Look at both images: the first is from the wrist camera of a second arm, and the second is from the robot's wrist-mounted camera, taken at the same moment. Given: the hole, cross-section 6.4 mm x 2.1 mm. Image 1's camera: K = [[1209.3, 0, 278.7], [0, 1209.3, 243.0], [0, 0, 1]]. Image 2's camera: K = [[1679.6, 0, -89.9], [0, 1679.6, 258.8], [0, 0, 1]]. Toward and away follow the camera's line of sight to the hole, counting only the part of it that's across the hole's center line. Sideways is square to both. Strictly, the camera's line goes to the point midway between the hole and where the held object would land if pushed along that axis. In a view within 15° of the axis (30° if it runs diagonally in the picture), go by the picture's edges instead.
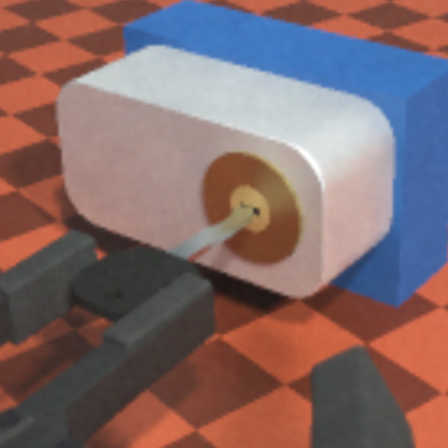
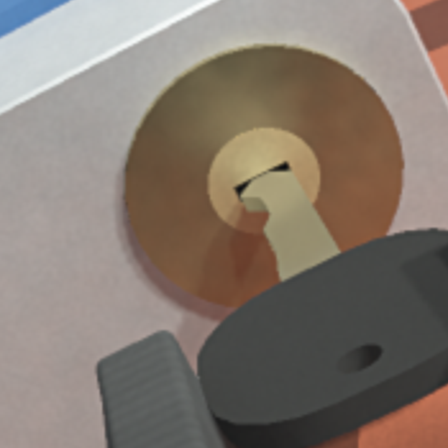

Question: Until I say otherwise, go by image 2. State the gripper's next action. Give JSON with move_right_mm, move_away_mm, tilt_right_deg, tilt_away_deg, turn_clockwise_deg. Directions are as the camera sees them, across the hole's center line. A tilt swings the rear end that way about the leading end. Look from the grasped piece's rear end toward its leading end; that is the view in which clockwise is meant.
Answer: {"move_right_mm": 0.0, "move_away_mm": -0.1, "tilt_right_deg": 0, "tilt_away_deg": 0, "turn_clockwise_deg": 0}
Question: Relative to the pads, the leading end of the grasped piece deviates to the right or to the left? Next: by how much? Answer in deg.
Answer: 0°
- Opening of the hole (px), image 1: (250, 209)
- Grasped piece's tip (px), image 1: (249, 209)
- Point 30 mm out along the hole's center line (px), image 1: (173, 260)
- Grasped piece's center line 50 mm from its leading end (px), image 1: (115, 299)
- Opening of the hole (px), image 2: (263, 181)
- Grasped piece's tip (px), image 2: (264, 182)
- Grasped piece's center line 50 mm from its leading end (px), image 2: (365, 370)
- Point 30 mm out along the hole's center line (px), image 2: (316, 280)
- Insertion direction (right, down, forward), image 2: [0.03, -0.35, 0.94]
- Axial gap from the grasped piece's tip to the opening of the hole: 0.2 mm
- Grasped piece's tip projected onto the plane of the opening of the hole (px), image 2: (264, 182)
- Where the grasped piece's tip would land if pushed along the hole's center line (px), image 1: (250, 209)
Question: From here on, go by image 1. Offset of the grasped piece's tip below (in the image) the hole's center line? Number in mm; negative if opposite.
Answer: 0.0
